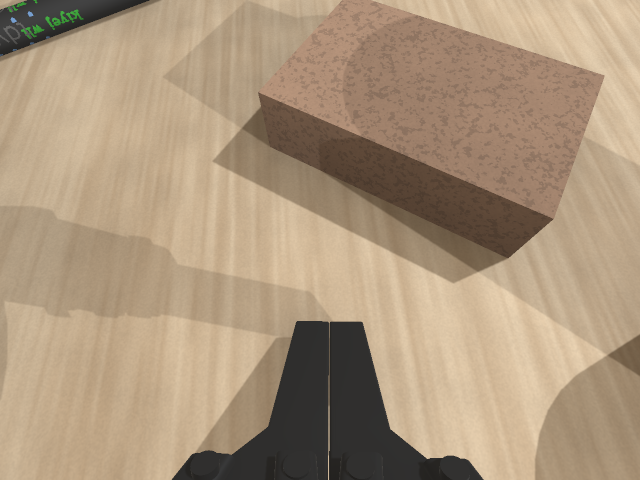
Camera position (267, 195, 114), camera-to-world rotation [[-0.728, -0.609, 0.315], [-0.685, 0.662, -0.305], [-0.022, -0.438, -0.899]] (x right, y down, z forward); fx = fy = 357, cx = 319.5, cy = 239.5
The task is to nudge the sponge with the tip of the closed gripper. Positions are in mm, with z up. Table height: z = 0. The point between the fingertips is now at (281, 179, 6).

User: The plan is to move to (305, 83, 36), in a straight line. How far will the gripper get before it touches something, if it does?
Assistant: About 49 mm

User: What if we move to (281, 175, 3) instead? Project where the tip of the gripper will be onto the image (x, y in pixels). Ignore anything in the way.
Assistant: (337, 327)

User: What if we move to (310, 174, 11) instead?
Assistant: (272, 256)

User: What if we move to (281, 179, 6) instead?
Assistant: (330, 335)

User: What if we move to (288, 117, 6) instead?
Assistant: (432, 193)

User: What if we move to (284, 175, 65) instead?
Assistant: (337, 226)
